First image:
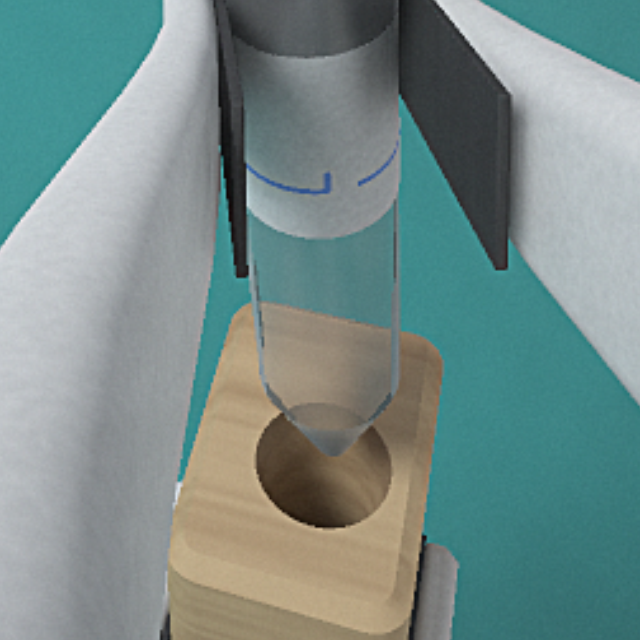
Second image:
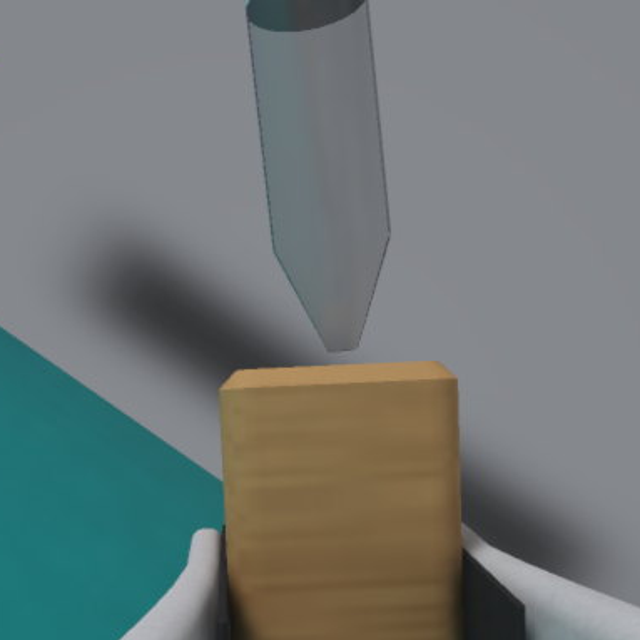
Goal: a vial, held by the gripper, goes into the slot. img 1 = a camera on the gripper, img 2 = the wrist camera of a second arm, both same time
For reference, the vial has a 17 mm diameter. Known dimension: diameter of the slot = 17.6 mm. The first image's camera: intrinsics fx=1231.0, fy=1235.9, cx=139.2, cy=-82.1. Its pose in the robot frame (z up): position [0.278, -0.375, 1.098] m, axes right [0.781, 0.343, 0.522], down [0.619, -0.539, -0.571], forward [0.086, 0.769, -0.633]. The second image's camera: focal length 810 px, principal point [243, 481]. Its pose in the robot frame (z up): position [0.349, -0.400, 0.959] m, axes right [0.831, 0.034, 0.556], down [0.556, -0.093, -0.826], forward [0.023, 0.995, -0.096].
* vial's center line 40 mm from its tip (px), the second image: [312, 64]
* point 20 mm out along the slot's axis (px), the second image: [333, 228]
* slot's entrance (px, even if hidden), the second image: [338, 370]

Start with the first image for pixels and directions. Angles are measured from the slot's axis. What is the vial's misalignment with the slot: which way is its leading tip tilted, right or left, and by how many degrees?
Right, 4 degrees

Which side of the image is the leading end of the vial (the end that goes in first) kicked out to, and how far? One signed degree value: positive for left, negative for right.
-4°
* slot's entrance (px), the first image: [323, 462]
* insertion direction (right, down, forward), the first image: [0.04, 0.83, 0.56]
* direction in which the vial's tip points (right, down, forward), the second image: [0.12, 0.99, 0.11]
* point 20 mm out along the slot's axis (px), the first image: [329, 366]
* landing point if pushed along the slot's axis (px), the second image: [343, 370]
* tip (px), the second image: [343, 350]

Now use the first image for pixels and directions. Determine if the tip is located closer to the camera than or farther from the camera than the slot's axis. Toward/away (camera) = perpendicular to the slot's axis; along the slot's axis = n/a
farther

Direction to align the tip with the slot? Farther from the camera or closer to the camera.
closer
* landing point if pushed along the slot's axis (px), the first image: [332, 454]
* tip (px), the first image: [333, 441]
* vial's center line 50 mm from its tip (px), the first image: [317, 163]

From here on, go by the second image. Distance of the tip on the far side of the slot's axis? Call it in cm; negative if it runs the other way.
0.16
